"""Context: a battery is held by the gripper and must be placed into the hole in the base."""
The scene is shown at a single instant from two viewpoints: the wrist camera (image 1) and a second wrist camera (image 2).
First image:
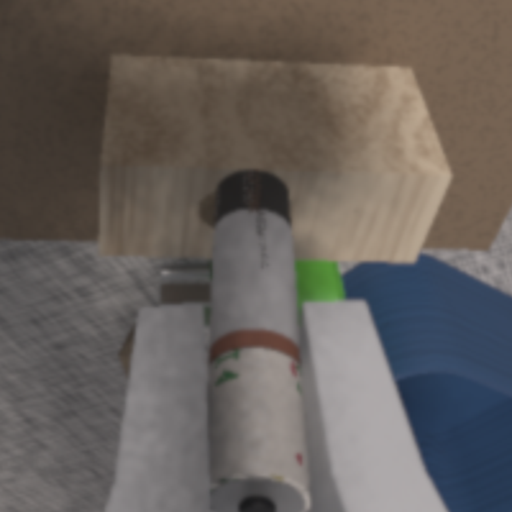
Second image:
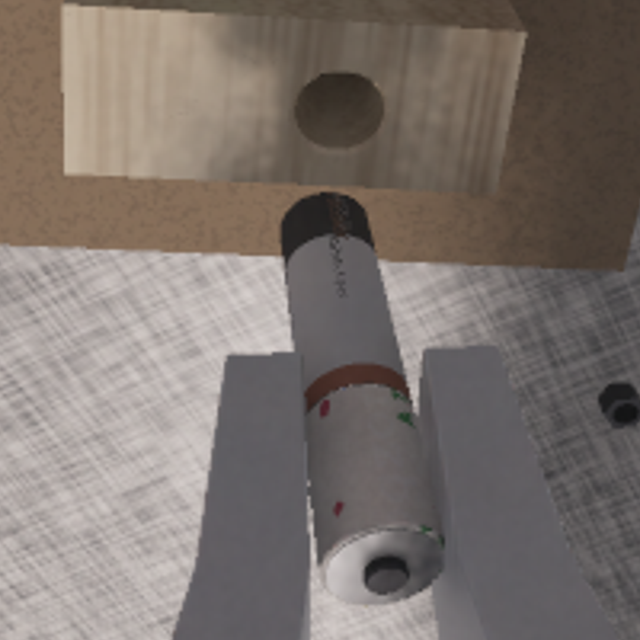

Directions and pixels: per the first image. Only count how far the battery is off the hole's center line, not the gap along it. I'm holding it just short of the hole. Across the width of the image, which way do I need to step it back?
To the left.
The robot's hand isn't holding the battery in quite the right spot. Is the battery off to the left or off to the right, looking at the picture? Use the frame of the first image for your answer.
It's off to the right.
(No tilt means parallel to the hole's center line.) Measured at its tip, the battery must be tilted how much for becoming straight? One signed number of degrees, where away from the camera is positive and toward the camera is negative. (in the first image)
-4°
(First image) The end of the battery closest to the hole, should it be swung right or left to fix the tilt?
It should be swung left.
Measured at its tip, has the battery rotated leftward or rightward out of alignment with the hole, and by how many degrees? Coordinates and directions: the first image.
Rightward, 4°
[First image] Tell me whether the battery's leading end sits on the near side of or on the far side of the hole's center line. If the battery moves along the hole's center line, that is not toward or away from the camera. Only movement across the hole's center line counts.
Near side
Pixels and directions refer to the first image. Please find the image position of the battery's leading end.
[252, 193]
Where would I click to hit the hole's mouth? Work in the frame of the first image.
[232, 212]
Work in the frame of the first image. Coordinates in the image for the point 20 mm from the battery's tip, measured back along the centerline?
[253, 290]
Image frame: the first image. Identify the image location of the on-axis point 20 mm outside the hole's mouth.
[239, 305]
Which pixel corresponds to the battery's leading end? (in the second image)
[323, 225]
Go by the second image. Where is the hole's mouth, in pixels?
[339, 113]
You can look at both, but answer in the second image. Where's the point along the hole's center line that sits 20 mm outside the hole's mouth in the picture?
[350, 195]
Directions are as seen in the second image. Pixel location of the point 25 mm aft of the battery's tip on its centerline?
[348, 363]
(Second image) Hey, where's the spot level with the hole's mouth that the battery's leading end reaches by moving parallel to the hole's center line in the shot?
[321, 196]
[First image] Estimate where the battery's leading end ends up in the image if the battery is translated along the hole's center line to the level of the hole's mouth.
[248, 163]
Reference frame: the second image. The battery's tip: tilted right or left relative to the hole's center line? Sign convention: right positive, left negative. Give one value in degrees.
-4
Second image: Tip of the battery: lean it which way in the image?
Right
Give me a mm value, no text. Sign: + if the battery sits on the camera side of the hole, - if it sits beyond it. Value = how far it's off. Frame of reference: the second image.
-15.7
